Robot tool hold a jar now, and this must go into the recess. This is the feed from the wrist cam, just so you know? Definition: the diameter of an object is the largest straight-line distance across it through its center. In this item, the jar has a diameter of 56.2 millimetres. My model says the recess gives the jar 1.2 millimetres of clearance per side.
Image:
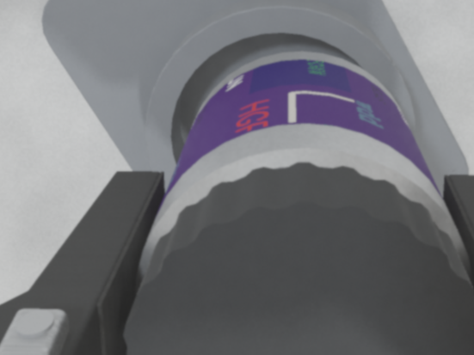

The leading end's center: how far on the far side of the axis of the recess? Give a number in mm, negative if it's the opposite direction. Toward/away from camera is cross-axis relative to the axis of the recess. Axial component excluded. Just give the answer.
+0.5
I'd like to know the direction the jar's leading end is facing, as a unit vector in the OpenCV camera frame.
[0.00, -0.23, 0.97]
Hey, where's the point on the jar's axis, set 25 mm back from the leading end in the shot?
(301, 205)
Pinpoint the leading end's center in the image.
(299, 155)
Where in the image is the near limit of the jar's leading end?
(300, 57)
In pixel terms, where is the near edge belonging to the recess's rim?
(280, 32)
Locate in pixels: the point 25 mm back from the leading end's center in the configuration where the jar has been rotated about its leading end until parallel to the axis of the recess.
(301, 205)
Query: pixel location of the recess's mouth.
(280, 138)
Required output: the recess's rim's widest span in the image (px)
218 px
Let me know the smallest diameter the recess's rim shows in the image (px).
202 px
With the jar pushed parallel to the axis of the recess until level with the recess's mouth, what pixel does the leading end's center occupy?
(299, 140)
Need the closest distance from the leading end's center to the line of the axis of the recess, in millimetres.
5.1 mm
